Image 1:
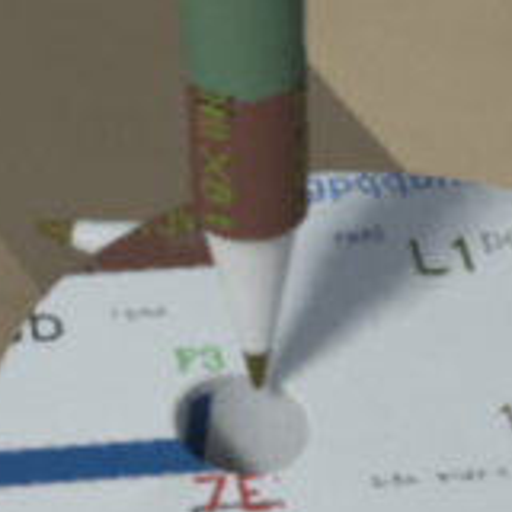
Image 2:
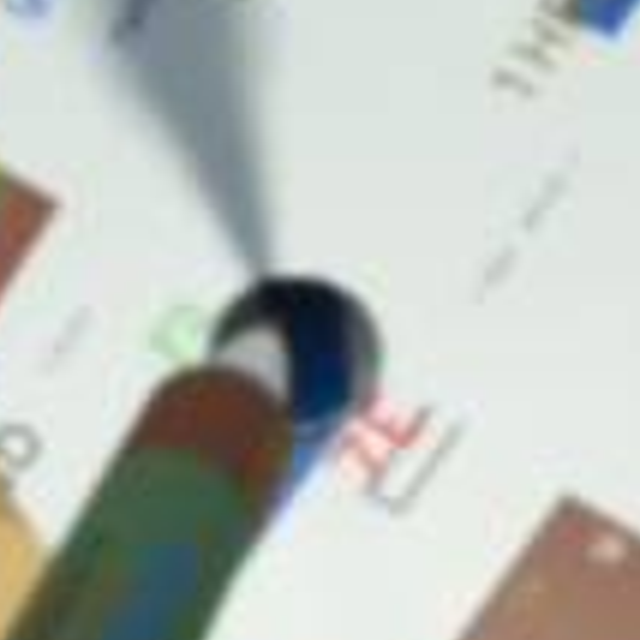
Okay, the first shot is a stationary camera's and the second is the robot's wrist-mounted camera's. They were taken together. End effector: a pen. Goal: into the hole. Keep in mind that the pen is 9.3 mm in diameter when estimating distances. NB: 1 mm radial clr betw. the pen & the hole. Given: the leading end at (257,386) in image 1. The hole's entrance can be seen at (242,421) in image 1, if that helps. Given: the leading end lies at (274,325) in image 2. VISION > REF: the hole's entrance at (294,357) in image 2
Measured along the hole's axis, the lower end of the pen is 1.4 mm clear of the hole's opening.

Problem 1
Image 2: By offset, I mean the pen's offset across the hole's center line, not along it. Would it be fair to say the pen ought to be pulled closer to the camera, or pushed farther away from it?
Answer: pushed
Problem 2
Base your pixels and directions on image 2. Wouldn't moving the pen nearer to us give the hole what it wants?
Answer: No
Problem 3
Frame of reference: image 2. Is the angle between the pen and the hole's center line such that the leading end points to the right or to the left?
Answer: Right
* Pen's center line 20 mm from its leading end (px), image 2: (209,447)
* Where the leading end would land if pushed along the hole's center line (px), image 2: (273,317)
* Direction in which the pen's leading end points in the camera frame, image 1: [0.10, 0.76, 0.64]
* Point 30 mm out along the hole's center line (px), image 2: (307,560)
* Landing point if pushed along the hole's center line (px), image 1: (256,397)
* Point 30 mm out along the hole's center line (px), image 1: (283,156)
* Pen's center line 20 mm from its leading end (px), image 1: (250,189)
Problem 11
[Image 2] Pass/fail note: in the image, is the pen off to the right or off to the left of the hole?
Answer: Off to the left
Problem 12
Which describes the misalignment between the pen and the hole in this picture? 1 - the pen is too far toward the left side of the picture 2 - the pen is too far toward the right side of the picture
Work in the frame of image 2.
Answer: 1
